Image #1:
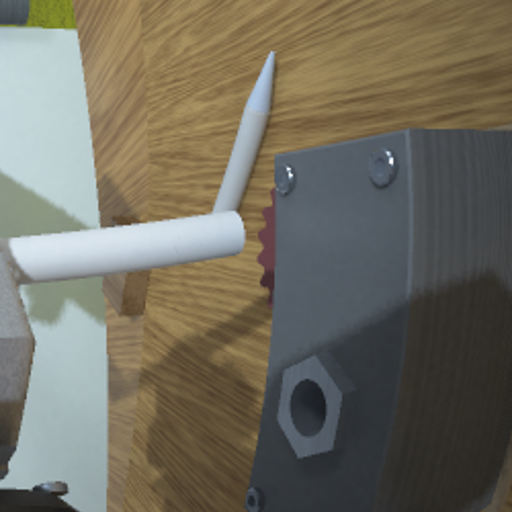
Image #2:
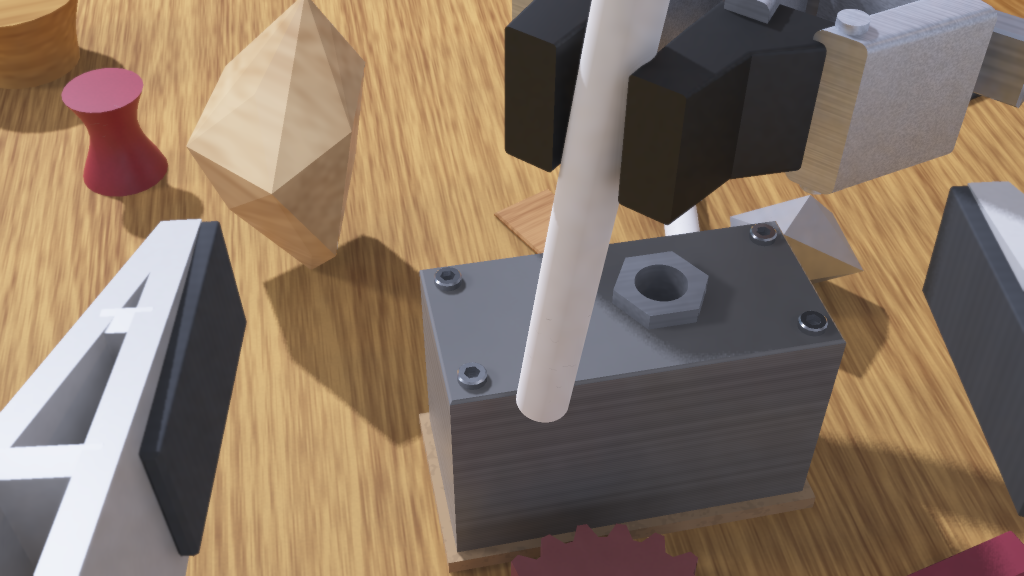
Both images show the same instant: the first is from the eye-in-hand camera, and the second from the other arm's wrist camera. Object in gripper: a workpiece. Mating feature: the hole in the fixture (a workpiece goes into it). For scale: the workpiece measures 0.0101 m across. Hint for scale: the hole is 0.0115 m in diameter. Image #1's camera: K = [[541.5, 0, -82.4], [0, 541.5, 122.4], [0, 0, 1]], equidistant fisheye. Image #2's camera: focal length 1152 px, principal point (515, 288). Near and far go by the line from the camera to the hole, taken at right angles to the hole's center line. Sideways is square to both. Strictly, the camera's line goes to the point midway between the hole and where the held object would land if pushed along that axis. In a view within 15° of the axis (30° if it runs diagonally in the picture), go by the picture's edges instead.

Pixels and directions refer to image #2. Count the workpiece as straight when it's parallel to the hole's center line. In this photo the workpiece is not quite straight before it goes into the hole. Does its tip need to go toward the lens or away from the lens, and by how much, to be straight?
Toward the lens, 3°
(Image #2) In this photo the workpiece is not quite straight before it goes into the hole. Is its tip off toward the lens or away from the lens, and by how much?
Away from the lens, 3°
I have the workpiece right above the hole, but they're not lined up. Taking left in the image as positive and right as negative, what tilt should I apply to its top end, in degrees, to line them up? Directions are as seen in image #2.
7°
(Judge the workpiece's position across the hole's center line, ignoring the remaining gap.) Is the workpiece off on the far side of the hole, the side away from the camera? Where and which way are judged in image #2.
No
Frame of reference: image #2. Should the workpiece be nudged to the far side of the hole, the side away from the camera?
Yes
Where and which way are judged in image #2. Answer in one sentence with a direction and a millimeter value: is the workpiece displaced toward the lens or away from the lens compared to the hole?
It is displaced 37.5 mm toward the lens.
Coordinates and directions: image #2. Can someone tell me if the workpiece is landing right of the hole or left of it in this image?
It's landing left of it.
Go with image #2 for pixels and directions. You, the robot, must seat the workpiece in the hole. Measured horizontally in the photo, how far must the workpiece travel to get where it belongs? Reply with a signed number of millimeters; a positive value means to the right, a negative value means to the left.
+21.6 mm
